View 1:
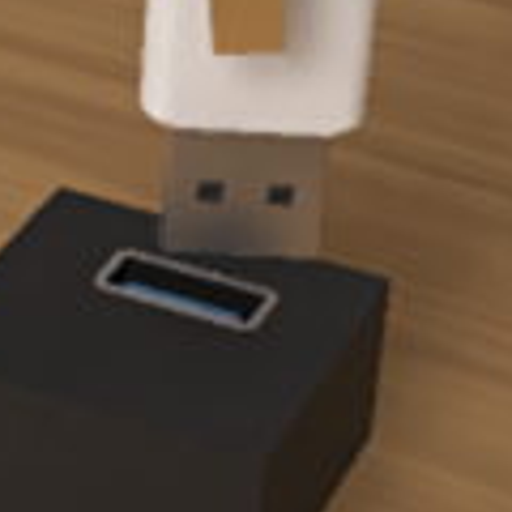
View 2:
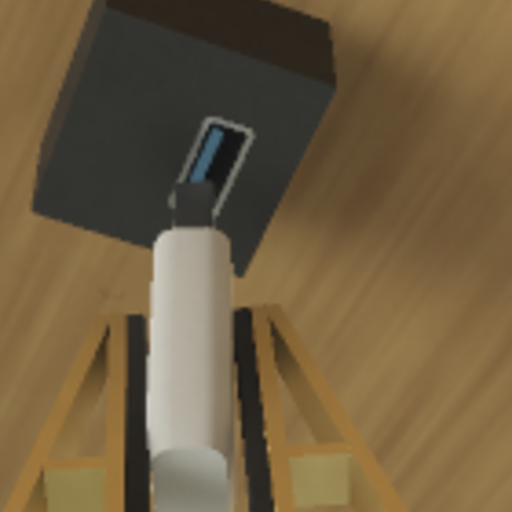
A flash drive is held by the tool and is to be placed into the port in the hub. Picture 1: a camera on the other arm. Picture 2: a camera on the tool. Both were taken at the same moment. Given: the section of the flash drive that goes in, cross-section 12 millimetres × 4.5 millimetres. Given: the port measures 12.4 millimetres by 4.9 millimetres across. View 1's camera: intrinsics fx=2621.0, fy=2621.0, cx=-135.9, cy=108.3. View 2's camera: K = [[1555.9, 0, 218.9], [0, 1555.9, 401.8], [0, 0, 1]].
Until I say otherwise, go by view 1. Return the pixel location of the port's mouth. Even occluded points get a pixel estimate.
(185, 289)
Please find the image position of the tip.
(238, 241)
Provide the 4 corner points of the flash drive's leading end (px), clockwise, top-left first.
(160, 221), (315, 230), (318, 261), (160, 252)
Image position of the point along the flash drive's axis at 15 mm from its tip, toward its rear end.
(254, 71)
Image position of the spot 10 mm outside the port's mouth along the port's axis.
(194, 181)
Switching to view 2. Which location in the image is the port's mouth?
(210, 169)
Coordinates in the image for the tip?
(195, 223)
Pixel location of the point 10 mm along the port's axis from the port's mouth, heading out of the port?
(210, 217)
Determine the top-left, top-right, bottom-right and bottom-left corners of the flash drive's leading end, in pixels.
(173, 181), (213, 180), (216, 264), (179, 265)
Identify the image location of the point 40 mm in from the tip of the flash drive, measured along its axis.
(192, 457)
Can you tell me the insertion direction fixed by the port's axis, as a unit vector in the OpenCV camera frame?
[0.00, -0.66, 0.75]
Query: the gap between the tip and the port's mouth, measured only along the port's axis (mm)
5.9 mm
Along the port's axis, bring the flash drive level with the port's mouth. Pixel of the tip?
(196, 195)
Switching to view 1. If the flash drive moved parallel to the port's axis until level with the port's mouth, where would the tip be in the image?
(232, 305)
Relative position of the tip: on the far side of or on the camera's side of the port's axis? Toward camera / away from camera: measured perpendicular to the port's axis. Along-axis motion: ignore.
camera's side
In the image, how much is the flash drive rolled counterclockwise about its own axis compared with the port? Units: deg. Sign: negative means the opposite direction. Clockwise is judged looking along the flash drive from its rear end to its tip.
23.2
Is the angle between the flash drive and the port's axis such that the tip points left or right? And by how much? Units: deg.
0.0°
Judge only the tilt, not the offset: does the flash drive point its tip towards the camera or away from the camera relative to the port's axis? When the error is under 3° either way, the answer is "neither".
neither
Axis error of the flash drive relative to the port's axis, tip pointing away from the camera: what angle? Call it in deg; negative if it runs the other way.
0.0
